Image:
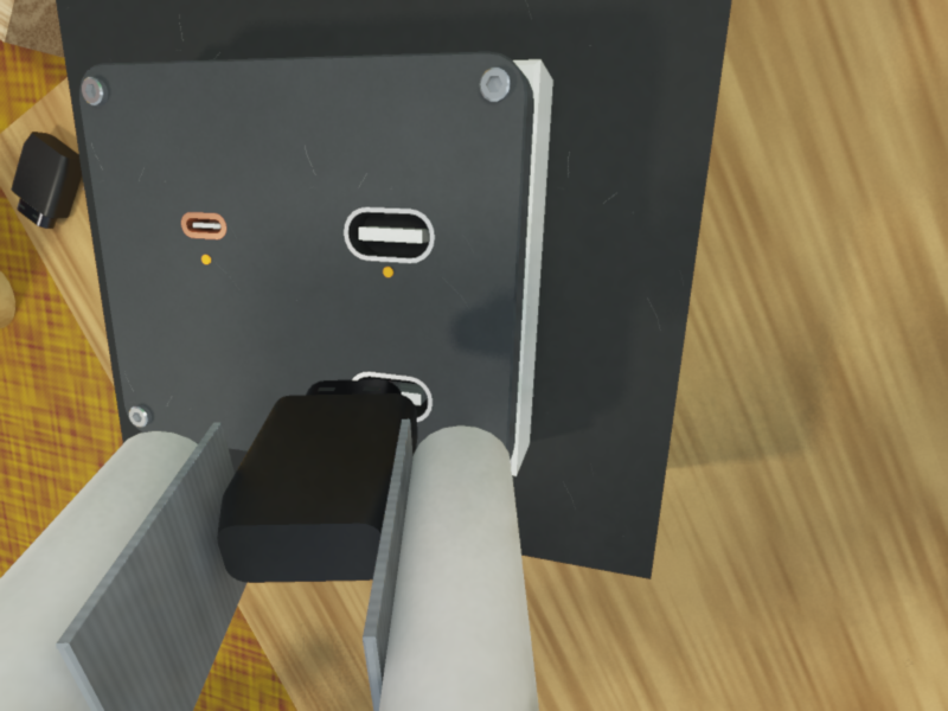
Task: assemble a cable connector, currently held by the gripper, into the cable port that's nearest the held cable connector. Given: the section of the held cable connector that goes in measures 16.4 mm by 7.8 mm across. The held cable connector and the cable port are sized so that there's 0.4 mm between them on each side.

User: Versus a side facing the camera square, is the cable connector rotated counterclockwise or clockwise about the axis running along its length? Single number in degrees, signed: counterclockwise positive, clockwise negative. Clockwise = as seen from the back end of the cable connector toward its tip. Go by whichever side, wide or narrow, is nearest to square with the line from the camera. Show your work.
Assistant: Across its tip, its midline runs from (307, 399) to (402, 398)
Square to the camera, that would run from (308, 384) to (400, 412)
So it's rolled about 22° counterclockwise
So: 22
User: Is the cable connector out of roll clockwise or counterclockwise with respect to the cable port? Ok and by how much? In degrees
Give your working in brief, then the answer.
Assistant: Across its tip, its midline runs from (307, 399) to (402, 398)
Matched to the cable port, that would run from (307, 398) to (402, 398)
So it's rolled about 1° counterclockwise
So: 1 deg counterclockwise
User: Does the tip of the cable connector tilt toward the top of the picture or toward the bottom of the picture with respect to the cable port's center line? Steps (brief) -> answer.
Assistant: Tip at (355, 398)
30 mm back along its center line: (312, 527)
If it were straight, that would be at (241, 480)
The difference has a component of 46.1 px toward the bottom of the picture
At about 7.42 px/mm, that's 46.1 / 7.42 = 6.2 mm
Its back end leans asin(6.2 / 30) = 12° that way, so its tip points toward the top of the picture
So: Up
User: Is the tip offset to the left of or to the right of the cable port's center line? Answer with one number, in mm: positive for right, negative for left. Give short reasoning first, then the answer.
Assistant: Tip at (355, 398), cable port at (389, 397)
Gap along the axis ≈ 21.1 mm
Pushed straight in, it lands at (401, 365)
Its miss has a component of 13.1 px right
Scale that way ≈ 4.5 px/mm
Offset = 13.1 / 4.5 = 2.9 mm
So: 2.9
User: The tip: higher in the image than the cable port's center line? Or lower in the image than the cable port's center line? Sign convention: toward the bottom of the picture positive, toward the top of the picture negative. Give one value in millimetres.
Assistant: -7.2
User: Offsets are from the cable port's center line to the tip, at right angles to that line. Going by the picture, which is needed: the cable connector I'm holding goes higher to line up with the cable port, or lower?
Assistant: lower
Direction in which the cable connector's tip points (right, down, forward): [-0.01, -0.46, 0.89]
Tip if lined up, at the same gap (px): (342, 436)
